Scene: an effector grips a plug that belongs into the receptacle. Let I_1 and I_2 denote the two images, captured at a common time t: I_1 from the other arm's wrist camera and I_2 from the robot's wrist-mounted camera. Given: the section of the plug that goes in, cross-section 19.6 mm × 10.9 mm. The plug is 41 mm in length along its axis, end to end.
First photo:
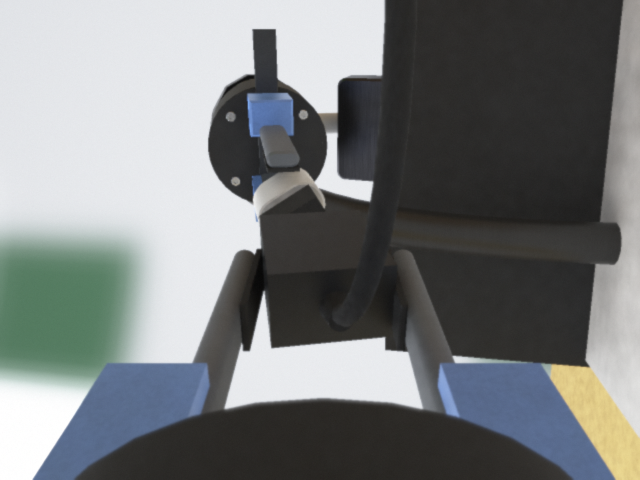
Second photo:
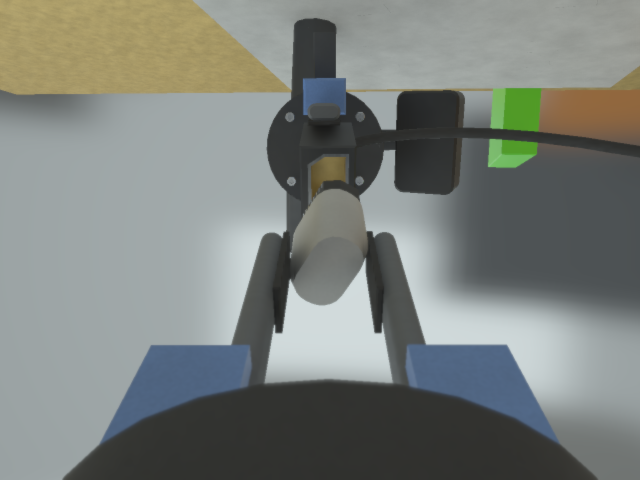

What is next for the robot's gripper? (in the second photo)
Tilt the plug's back end 3° closer to the camera, pivoting on its tip. Roll it 30° counterclockwise, as seen from its back end. Shift the plug 2 mm closer to the camera. Then slide it straight in.
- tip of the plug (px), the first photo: (299, 226)
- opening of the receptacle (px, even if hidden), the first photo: (312, 241)
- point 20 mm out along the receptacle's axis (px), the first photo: (303, 218)
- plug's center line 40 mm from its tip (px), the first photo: (281, 190)
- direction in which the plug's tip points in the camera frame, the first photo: [0.21, 0.39, -0.89]
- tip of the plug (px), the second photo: (327, 206)
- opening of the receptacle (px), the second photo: (328, 186)
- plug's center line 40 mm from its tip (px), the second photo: (328, 271)
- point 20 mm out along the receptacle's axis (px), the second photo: (328, 207)
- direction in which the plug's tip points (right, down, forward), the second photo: [0.00, -0.47, 0.88]
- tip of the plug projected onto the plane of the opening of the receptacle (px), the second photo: (327, 192)
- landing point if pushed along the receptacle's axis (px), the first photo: (304, 242)
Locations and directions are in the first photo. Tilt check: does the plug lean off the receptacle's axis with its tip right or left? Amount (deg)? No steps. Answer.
right, 3°
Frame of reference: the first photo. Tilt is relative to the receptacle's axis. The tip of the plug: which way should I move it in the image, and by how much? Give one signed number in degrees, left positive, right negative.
3°
